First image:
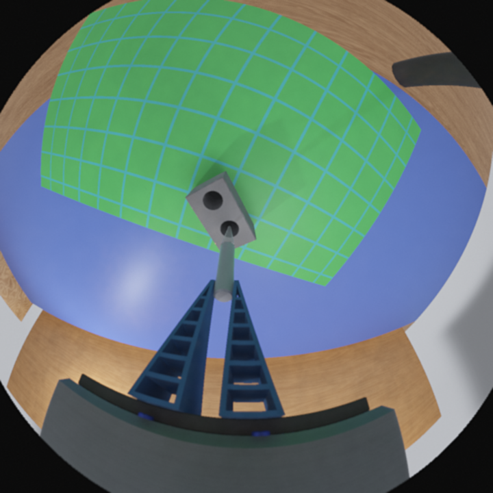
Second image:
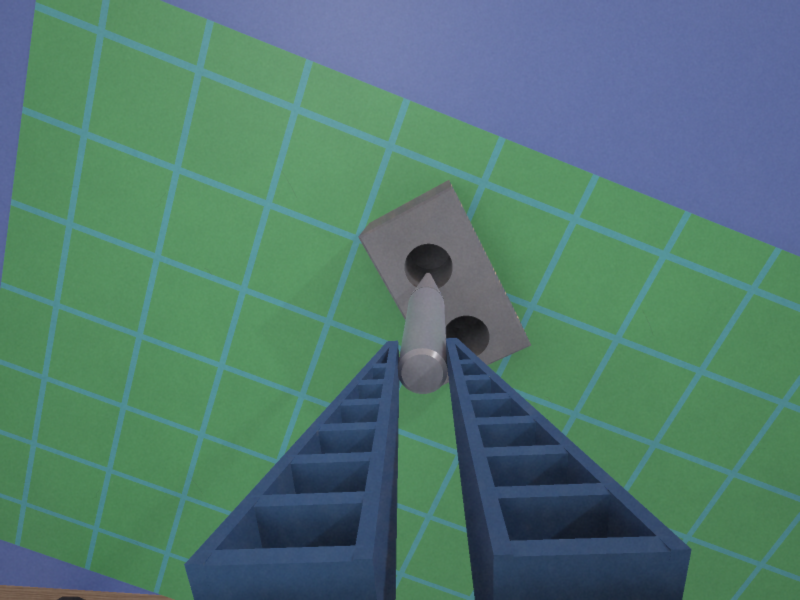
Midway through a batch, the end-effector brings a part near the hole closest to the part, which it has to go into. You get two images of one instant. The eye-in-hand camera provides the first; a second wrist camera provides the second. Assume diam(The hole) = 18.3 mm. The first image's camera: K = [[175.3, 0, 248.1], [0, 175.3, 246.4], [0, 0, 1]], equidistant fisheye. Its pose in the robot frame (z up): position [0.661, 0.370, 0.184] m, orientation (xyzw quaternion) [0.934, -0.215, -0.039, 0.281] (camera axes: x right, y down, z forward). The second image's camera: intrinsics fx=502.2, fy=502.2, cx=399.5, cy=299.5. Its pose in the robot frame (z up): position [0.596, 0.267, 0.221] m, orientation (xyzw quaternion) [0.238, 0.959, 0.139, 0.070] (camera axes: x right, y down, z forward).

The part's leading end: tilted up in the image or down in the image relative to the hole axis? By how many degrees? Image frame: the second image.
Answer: 0 degrees

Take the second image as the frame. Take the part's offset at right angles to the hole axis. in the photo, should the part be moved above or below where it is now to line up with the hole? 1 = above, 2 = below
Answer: 1
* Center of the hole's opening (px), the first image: (229, 229)
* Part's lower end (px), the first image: (229, 227)
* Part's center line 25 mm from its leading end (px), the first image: (228, 240)
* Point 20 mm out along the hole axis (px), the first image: (228, 239)
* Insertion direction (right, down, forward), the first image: [-0.05, -0.54, 0.84]
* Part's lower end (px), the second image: (428, 275)
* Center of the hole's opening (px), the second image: (428, 267)
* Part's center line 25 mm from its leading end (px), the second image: (426, 295)
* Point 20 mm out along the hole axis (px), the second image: (427, 281)
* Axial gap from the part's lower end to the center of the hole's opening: 1.5 mm
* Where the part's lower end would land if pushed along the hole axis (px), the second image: (428, 274)
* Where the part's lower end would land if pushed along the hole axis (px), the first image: (229, 226)
